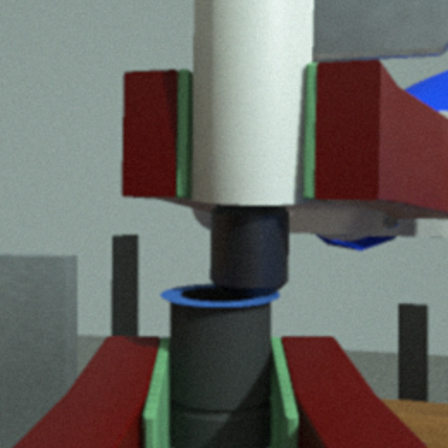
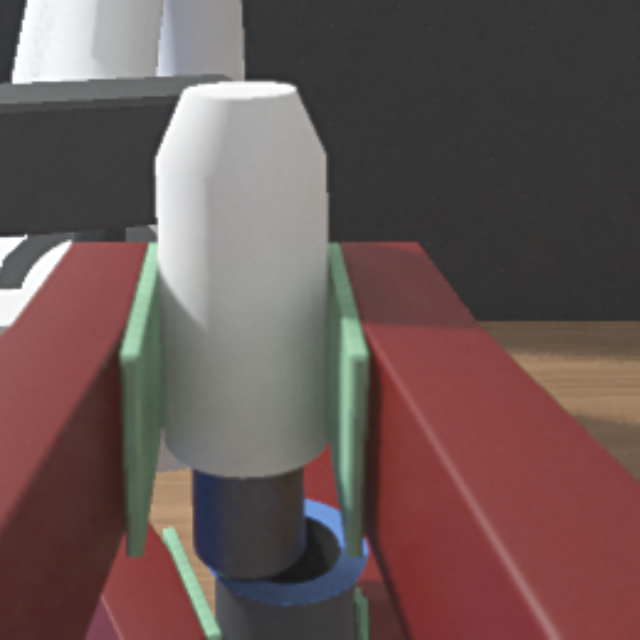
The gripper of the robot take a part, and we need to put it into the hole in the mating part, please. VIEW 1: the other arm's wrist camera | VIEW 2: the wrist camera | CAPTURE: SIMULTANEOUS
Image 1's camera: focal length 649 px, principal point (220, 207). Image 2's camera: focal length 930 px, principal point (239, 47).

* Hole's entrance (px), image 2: (284, 546)
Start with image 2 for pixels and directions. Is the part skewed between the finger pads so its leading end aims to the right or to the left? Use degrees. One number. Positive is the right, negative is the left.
+1
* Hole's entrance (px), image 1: (220, 294)
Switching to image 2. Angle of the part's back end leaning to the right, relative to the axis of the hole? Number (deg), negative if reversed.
-1
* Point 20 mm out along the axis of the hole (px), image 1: (220, 161)
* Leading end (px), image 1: (248, 291)
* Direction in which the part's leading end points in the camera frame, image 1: [-0.01, 1.00, 0.09]
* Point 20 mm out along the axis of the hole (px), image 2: (285, 372)
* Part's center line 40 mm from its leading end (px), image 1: (252, 24)
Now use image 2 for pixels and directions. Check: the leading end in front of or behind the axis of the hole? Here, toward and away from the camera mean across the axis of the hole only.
In front
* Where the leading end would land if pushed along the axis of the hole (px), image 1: (248, 293)
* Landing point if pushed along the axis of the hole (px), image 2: (249, 559)
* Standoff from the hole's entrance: 0 mm
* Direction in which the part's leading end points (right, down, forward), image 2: [0.02, 1.00, 0.09]
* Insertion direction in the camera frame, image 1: [0.00, 1.00, 0.06]
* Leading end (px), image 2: (249, 557)
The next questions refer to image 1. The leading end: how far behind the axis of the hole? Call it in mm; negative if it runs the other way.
+1
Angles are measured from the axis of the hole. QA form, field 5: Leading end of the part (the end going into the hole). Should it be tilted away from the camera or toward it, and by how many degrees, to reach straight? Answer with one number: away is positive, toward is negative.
-2°
